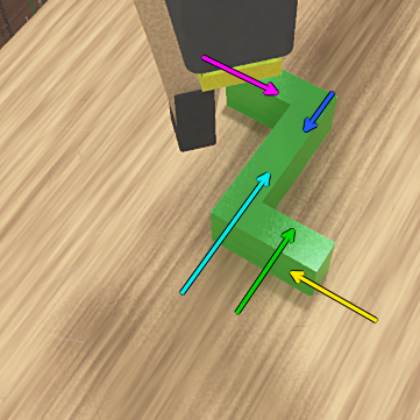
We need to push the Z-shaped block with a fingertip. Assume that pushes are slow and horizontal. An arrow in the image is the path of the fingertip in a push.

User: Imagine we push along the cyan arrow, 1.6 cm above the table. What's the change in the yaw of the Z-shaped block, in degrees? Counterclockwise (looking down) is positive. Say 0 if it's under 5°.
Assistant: 0
